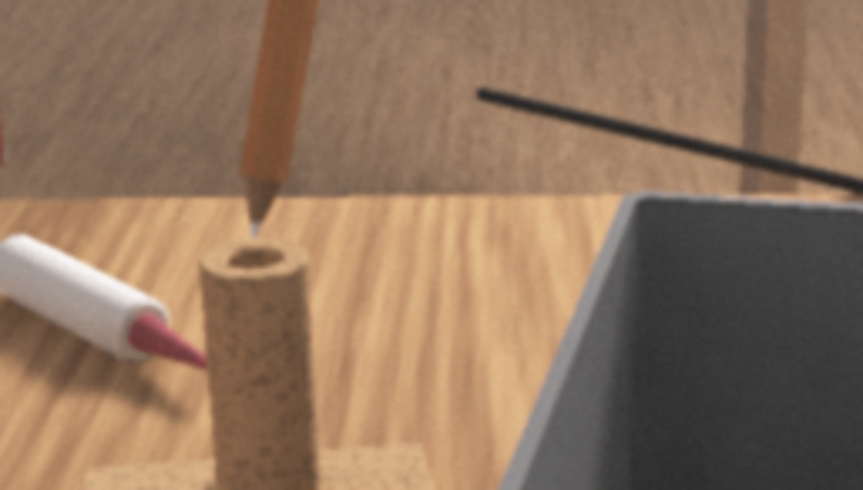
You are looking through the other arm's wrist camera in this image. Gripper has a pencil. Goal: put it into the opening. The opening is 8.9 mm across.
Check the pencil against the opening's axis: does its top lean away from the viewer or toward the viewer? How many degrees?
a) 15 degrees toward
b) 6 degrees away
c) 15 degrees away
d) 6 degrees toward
c
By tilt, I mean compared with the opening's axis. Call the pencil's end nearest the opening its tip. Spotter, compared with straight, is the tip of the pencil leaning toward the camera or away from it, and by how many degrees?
Toward the camera, 15°
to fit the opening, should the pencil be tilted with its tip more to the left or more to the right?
right
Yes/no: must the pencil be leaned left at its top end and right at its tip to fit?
yes
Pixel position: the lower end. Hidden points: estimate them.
(253, 237)
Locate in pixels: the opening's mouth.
(253, 257)
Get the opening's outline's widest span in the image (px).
54
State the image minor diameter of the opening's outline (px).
20
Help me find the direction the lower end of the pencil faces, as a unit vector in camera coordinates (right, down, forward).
[-0.18, 0.98, 0.09]
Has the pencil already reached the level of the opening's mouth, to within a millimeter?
no
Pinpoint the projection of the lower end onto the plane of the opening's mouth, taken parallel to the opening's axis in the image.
(255, 263)
